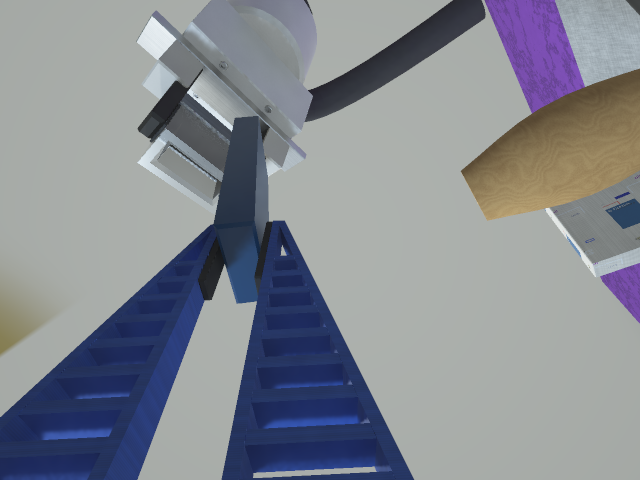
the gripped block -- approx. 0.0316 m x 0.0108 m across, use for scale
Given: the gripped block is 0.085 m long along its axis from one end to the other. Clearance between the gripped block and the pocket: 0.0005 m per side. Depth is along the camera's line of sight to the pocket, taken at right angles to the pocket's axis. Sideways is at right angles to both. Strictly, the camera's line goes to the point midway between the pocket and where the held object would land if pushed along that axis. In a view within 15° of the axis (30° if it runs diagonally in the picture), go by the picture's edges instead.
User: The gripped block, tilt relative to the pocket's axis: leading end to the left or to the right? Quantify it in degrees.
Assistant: 0.0 degrees
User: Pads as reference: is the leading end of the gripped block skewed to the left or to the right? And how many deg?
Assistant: left, 5.6 degrees
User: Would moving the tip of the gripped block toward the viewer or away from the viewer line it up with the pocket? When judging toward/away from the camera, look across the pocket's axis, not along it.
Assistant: away
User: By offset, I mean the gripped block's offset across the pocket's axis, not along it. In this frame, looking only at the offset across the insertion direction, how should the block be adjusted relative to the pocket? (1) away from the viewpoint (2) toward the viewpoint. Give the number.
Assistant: 1
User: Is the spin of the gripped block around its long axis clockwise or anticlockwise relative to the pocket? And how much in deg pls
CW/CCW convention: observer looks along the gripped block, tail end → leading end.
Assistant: clockwise, 39.8 degrees
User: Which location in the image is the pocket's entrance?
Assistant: [192, 175]
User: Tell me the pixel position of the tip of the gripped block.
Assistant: [252, 148]
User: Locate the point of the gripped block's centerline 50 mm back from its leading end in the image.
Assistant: [248, 203]
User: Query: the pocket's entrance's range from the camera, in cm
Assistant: 18.5 cm
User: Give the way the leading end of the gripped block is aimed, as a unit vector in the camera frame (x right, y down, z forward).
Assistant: [-0.13, -0.62, 0.77]
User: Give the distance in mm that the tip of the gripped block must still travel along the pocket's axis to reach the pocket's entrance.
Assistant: 1.1 mm
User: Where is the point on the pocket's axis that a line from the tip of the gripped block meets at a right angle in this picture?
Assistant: [191, 176]
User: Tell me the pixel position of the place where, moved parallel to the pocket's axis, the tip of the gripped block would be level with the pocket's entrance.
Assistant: [252, 147]
